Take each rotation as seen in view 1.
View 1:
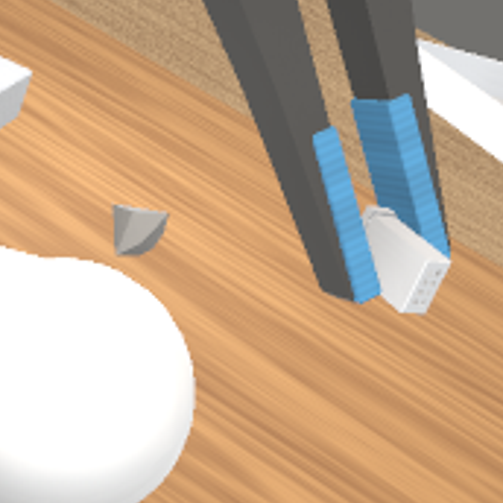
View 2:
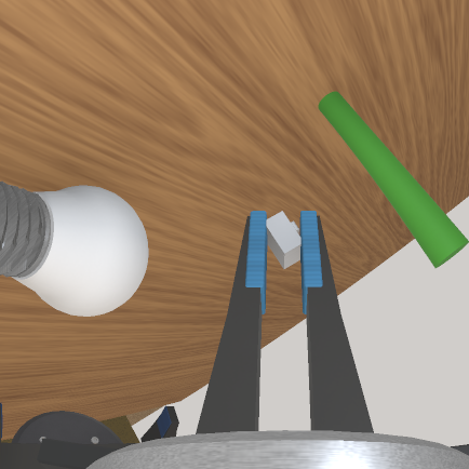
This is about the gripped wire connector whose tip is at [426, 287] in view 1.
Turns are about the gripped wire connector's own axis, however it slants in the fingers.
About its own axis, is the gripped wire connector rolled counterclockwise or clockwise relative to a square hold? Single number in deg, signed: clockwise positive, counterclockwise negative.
+31
